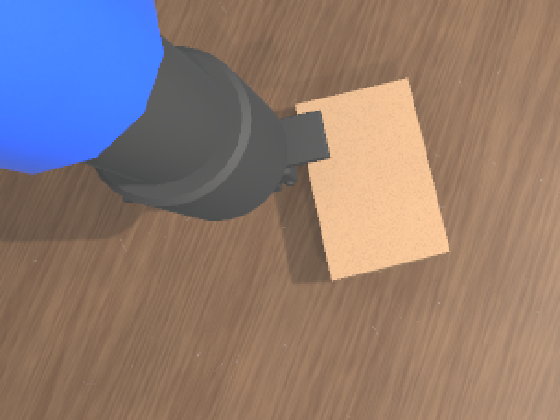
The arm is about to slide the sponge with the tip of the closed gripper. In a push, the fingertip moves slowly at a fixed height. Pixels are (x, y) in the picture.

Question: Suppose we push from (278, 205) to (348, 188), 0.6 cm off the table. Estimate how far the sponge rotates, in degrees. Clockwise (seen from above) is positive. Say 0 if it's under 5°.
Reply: 0
